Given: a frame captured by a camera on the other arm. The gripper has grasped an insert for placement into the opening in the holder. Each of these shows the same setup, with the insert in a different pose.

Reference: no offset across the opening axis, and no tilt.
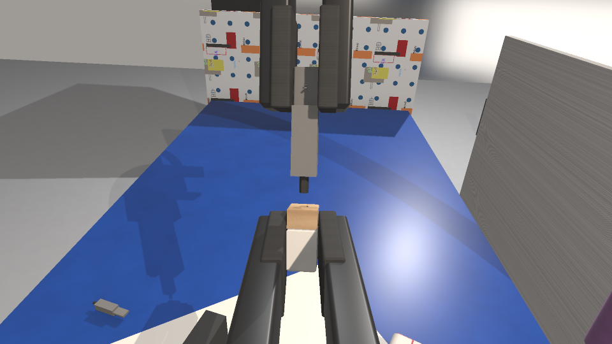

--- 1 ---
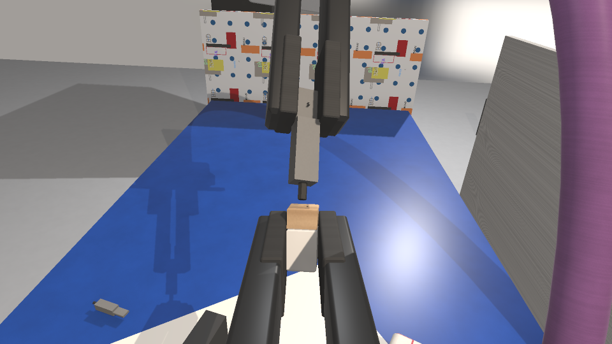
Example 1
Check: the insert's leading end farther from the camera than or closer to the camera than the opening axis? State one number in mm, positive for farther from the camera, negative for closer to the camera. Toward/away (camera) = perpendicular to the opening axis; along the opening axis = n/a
0.8

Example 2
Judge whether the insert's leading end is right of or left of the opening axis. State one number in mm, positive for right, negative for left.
-0.6

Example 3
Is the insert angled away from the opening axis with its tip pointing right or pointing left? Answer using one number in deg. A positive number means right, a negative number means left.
-1

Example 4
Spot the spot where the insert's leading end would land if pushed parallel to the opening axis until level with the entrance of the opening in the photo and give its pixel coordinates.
(301, 205)

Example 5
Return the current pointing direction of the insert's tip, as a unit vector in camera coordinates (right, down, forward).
[-0.05, 0.96, -0.28]

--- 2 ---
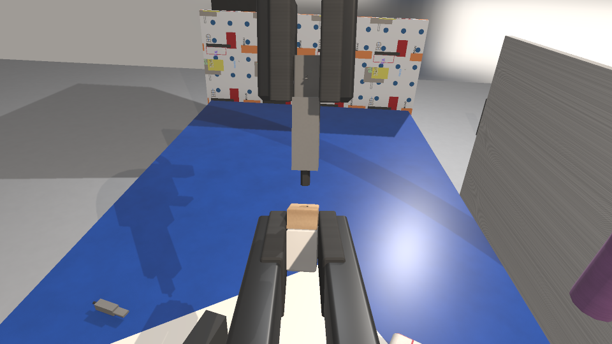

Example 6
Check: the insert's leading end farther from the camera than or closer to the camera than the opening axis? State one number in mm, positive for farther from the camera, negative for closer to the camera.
-1.1

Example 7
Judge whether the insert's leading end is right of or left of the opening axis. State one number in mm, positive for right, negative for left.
0.4

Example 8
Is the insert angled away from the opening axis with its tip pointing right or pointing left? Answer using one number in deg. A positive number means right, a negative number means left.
0

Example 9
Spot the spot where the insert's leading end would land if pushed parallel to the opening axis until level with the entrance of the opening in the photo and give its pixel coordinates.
(304, 206)

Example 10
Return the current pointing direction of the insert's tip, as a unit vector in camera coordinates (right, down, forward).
[-0.02, 0.97, 0.22]

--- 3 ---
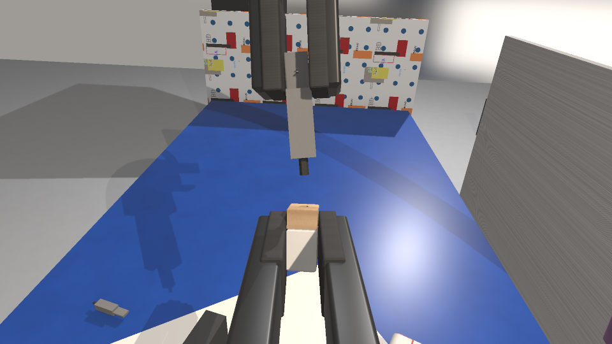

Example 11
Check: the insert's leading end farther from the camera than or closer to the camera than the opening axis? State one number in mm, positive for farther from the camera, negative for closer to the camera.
2.1

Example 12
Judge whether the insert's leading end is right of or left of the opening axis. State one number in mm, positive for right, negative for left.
0.1

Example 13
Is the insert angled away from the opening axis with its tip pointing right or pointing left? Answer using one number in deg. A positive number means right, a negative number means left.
6

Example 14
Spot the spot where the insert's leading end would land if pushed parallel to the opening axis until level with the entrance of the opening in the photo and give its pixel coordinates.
(303, 205)

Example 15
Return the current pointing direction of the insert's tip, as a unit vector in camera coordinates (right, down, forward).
[0.07, 1.00, 0.03]
